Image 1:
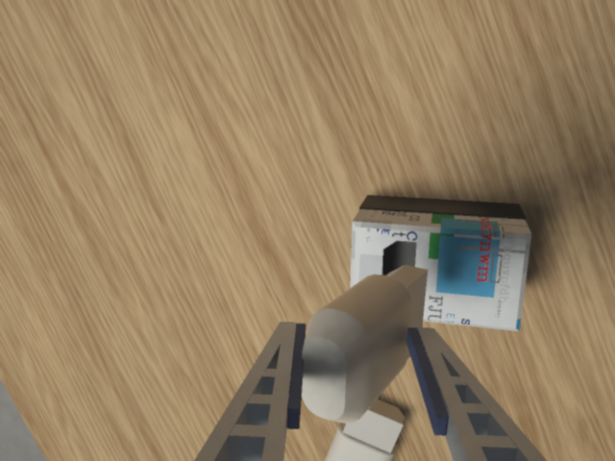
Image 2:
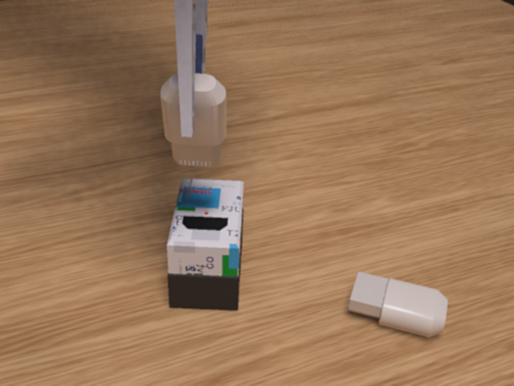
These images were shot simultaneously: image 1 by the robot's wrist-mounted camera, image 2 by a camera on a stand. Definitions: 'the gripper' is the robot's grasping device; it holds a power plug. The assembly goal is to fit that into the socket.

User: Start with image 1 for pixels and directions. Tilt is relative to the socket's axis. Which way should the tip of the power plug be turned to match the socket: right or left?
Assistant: Left
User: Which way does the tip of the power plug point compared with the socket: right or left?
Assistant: Right
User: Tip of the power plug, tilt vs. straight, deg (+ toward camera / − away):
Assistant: 3°
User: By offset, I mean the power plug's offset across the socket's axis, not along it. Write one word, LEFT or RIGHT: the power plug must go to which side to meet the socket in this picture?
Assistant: LEFT
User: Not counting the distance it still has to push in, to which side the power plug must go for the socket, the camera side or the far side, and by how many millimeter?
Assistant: To the far side, 5 mm.
